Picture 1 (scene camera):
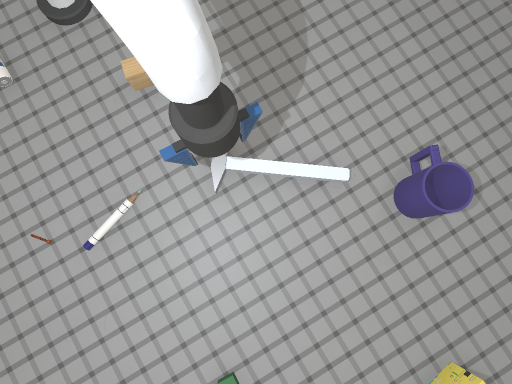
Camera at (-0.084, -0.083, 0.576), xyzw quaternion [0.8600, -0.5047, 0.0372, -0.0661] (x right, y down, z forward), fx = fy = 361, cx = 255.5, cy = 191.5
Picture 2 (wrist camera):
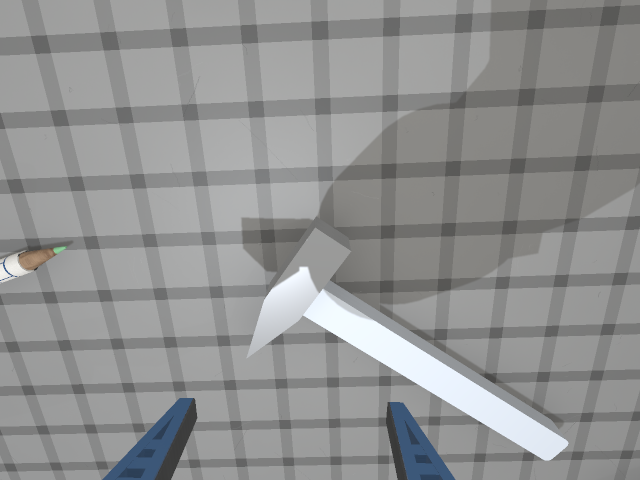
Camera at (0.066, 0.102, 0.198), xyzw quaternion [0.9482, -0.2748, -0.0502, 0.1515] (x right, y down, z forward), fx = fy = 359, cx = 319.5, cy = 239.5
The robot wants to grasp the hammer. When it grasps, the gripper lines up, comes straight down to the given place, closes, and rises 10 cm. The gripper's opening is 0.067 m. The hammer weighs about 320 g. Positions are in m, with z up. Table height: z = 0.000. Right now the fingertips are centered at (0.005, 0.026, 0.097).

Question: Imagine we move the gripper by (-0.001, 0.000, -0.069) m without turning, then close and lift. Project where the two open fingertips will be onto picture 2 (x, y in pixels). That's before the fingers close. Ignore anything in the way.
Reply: (238, 310) and (363, 312)

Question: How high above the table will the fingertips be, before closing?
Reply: 0.027 m

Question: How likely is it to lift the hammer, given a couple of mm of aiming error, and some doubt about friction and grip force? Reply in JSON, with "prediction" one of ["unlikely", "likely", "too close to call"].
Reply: {"prediction": "unlikely"}
